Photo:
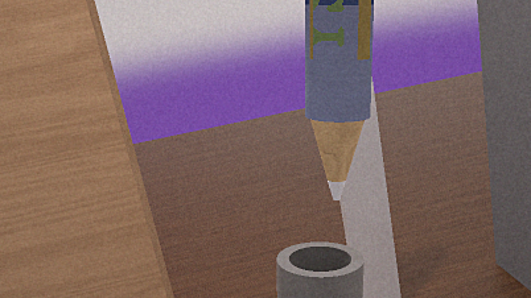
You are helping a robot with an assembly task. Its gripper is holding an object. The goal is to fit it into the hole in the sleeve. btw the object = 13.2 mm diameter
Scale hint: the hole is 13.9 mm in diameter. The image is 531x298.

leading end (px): (336, 199)
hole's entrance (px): (320, 258)
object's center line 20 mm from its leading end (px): (337, 105)
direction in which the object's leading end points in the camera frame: [0.00, 0.95, 0.30]
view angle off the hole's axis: 66°
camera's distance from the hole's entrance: 13.5 cm

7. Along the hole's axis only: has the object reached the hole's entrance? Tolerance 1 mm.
no
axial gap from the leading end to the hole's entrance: 14.2 mm
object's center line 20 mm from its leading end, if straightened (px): (337, 105)
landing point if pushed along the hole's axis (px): (335, 261)
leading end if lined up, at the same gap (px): (320, 197)

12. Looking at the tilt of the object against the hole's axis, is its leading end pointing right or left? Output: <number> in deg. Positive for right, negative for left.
0

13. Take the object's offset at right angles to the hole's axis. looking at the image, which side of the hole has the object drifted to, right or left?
right

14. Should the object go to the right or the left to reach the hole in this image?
The left
